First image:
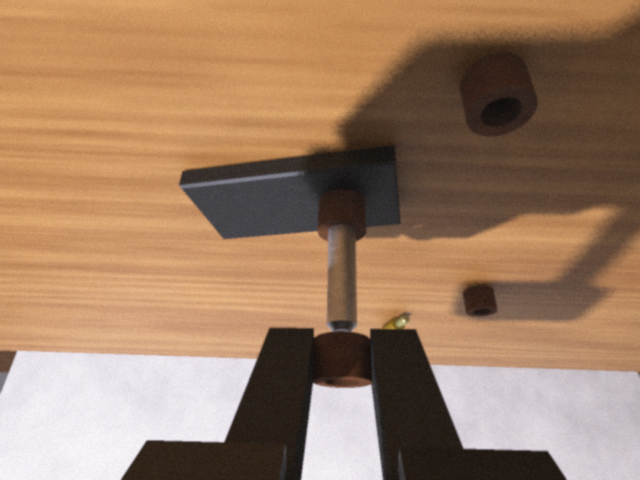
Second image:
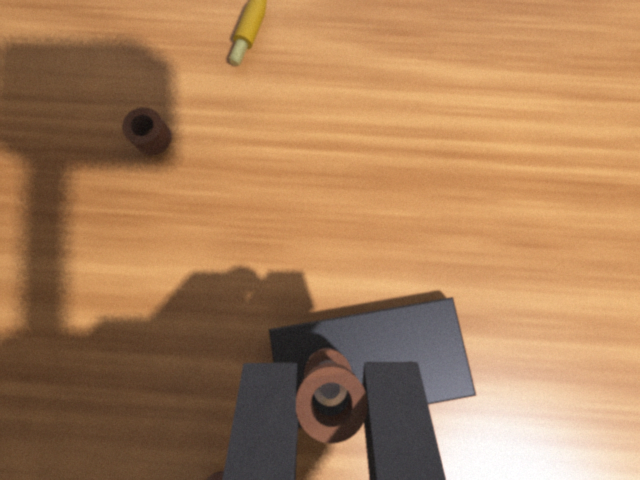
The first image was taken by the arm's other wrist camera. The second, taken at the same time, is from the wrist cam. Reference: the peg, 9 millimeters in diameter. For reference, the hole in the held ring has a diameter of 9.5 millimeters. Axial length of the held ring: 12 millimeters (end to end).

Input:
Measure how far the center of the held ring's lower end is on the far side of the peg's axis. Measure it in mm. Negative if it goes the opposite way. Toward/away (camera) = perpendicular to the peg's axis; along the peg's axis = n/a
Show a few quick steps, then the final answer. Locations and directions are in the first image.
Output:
Leading end at (342, 339), peg at (341, 331)
Gap along the axis ≈ 2.6 mm
Pushed straight on, it lands at (342, 330)
Its miss has a component of 1.4 px closer to the camera
Scale that way ≈ 1.04 px/mm
Offset = 1.4 / 1.04 = 1.3 mm
=> -1.3
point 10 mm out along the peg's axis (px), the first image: (341, 366)
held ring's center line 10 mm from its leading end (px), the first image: (342, 375)
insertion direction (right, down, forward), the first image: [0.03, -0.87, 0.49]
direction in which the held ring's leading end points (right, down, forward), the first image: [0.03, -0.87, 0.49]
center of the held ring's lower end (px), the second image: (330, 395)
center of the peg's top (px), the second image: (330, 388)
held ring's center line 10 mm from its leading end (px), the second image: (331, 403)
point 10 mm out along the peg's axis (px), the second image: (331, 395)
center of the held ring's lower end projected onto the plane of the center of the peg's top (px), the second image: (330, 394)

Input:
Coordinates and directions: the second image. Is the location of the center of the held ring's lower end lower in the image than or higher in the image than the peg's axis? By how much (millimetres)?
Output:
1.3 mm lower

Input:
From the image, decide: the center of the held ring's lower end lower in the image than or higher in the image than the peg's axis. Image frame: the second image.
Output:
lower

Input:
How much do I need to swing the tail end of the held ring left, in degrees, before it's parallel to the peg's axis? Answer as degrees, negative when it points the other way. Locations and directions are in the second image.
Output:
0
